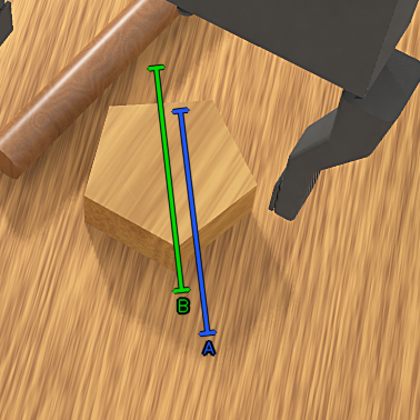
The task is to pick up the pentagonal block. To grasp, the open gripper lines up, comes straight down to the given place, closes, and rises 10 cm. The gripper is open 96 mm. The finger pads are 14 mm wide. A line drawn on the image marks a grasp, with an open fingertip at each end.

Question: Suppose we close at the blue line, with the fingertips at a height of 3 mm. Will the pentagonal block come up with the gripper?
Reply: Yes.
